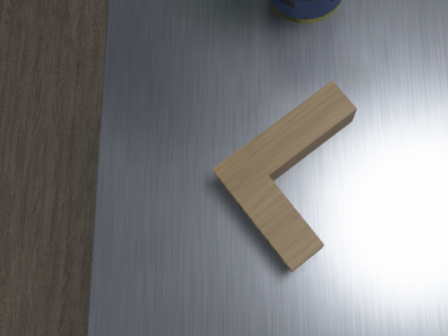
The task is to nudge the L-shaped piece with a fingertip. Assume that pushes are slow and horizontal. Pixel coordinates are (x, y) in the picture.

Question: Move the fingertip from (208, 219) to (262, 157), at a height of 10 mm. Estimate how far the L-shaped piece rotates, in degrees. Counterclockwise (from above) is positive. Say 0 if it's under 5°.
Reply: -27
